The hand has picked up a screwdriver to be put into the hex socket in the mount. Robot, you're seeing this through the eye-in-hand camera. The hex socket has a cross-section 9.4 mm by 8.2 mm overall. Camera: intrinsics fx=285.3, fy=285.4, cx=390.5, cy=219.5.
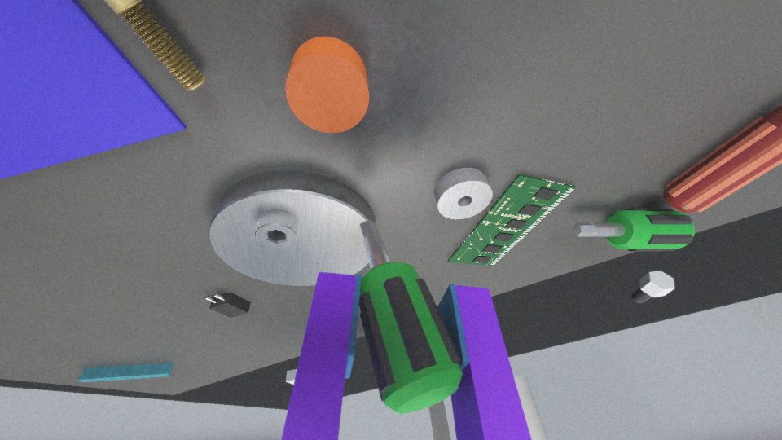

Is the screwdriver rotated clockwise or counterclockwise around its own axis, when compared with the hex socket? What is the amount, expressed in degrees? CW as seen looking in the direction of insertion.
5° counterclockwise
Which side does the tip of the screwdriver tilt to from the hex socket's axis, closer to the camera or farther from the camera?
farther
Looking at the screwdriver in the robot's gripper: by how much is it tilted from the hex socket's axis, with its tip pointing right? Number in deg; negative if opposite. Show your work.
Tip at (366, 225)
50 mm back along its center line: (400, 320)
If it were straight, that would be at (374, 330)
The difference has a component of 22.8 px right
At about 2.67 px/mm, that's 22.8 / 2.67 = 8.5 mm
Its back end leans asin(8.5 / 50) = 10° that way, so its tip points left
=> -10
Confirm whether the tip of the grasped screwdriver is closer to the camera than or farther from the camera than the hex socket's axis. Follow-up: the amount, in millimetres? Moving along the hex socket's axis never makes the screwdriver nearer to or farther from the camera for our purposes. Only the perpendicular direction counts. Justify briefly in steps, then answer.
Tip at (366, 225), hex socket at (276, 236)
Gap along the axis ≈ 1.0 mm
Pushed straight in, it lands at (366, 224)
Its miss has a component of 17.1 px closer to the camera
Scale that way ≈ 1.29 px/mm
Offset = 17.1 / 1.29 = 13.3 mm
=> 13.3 mm closer
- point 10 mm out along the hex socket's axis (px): (273, 254)
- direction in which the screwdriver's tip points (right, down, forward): [-0.30, -0.67, 0.68]
